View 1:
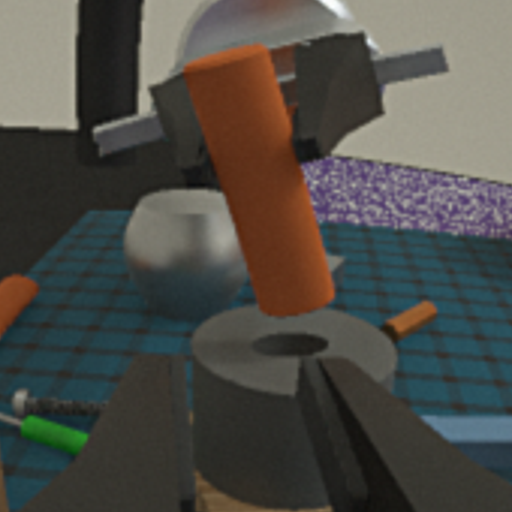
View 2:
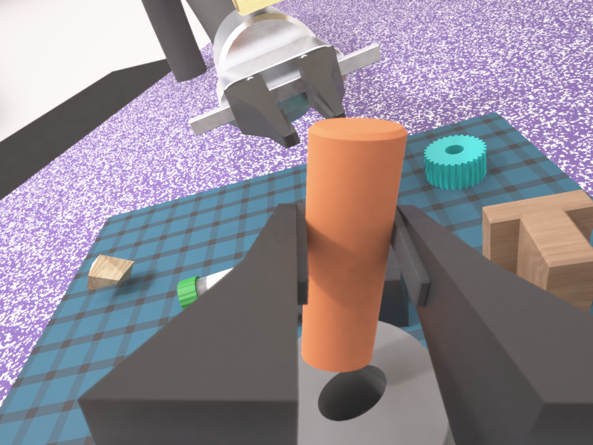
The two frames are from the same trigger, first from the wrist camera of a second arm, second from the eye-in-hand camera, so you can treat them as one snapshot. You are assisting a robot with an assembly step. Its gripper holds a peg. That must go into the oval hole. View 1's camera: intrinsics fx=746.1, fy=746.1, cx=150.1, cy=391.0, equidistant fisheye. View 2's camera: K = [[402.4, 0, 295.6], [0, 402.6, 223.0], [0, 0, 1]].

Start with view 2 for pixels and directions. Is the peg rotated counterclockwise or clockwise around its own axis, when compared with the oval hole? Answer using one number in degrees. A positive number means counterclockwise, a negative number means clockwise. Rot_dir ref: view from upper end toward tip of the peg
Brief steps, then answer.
Across its tip, its midline runs from (305, 356) to (367, 356)
Matched to the oval hole, that would run from (308, 366) to (363, 347)
So it's rolled about 23° clockwise
Answer: -23
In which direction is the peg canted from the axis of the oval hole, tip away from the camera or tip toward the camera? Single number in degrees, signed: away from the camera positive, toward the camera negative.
-3
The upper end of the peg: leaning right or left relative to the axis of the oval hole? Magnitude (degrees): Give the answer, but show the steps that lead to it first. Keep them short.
Tip at (336, 356)
50 mm back along its center line: (349, 214)
If it were straight, that would be at (290, 236)
The difference has a component of 64.5 px right
At about 4.16 px/mm, that's 64.5 / 4.16 = 15.5 mm
Its upper end leans asin(15.5 / 50) = 18° that way, so its tip points left
Answer: Right, 18 deg
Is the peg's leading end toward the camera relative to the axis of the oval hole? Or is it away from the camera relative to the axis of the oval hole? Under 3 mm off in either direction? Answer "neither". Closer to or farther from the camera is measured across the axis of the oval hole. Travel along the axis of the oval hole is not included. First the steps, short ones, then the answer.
View 2: tip at (336, 356), oval hole at (352, 391)
View 1: tip at (298, 305), oval hole at (290, 344)
Let g be the gap along the axis, d the offset away from view 2's camera, and s the offset to the right in view 2
s ≈ -0.6 mm
In view 2 it looks 10.8 mm out along the axis: 0.5 g + 0.86 d = 10.8
In view 1 it looks 11.1 mm out along the axis: 0.9 g - 0.42 d - 0.09 s = 11.1
Solving: g = 14.3 mm, d = 4.3 mm
Answer: Away
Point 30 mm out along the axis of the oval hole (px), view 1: (296, 246)
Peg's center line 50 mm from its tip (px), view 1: (249, 137)
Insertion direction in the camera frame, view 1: [0.02, 0.87, 0.49]
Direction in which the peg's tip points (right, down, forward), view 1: [0.33, 0.79, 0.52]
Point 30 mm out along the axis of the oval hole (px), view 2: (330, 335)
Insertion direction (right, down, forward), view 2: [0.28, 0.76, 0.59]
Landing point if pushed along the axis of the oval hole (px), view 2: (346, 381)
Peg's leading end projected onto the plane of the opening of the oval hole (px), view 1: (294, 350)
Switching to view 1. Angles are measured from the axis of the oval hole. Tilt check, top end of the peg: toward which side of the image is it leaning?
Left
